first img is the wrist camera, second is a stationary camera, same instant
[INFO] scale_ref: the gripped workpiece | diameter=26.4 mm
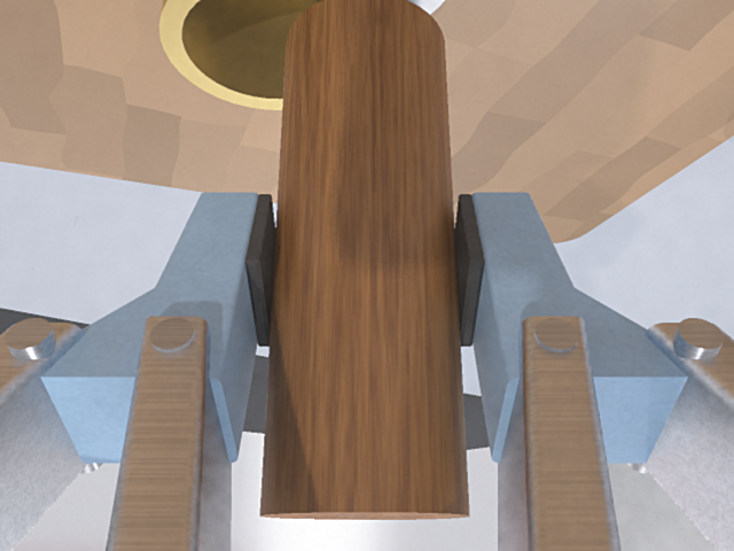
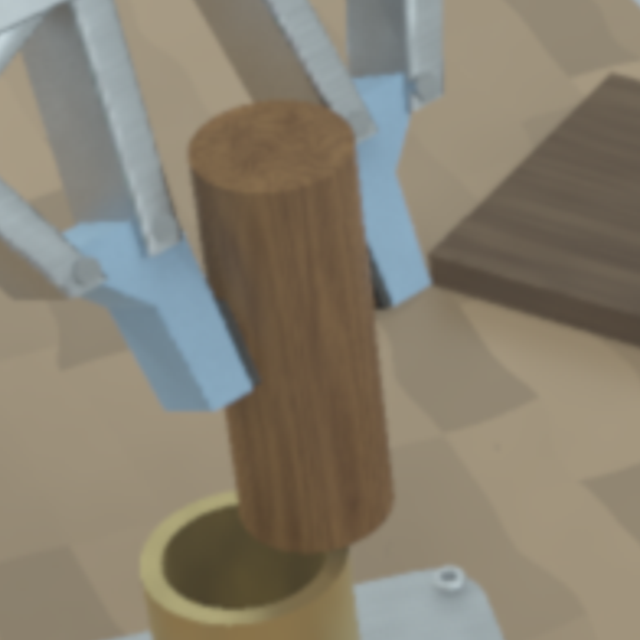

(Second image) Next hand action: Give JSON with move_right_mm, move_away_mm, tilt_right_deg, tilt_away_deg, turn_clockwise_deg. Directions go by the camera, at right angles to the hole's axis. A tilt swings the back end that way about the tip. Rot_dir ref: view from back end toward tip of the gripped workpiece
{"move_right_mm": -13.2, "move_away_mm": -9.9, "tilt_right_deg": 0, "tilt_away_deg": 0, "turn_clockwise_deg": 0}
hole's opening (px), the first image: (267, 48)
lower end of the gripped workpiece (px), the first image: (365, 51)
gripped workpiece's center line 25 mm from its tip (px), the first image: (365, 183)
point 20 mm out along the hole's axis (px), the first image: (260, 150)
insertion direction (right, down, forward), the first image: [0.00, -0.93, 0.37]
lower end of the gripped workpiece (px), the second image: (317, 502)
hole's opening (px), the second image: (244, 555)
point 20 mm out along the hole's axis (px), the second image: (231, 462)
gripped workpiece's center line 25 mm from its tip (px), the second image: (302, 386)
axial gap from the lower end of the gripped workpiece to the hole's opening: 1 mm
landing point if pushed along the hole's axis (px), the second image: (317, 507)
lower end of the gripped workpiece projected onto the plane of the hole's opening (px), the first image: (365, 46)
